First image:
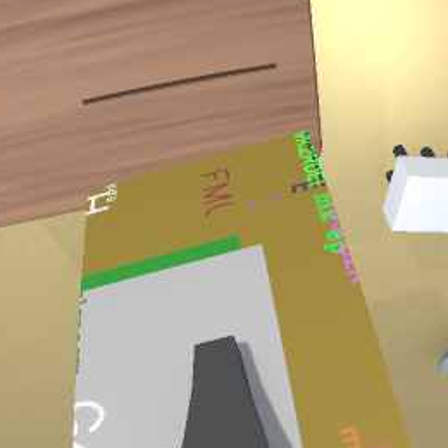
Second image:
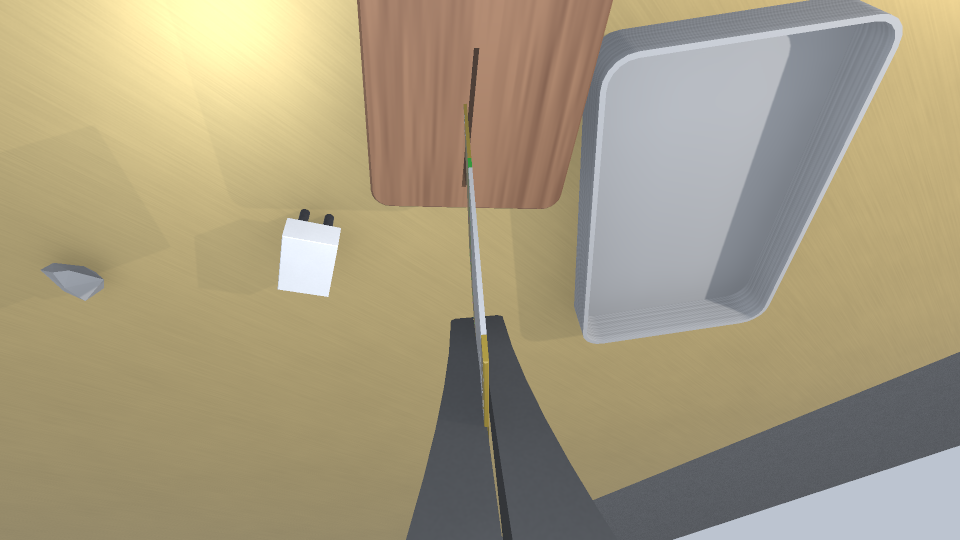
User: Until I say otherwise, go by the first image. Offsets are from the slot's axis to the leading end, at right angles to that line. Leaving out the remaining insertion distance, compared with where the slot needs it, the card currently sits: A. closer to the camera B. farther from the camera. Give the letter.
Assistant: B
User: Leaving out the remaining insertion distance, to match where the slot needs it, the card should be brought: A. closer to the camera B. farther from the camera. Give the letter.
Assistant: A
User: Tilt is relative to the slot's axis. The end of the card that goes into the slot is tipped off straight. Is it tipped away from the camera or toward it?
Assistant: toward
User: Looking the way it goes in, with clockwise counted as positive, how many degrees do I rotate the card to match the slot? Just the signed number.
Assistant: +6.5
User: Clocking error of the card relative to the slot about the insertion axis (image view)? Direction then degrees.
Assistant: CCW 6.5 deg
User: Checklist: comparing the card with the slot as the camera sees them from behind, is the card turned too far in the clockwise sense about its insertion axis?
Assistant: No
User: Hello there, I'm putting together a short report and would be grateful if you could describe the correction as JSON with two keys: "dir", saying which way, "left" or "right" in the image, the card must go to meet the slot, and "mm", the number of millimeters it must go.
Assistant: {"dir": "left", "mm": 2.4}
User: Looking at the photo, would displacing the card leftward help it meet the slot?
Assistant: Yes
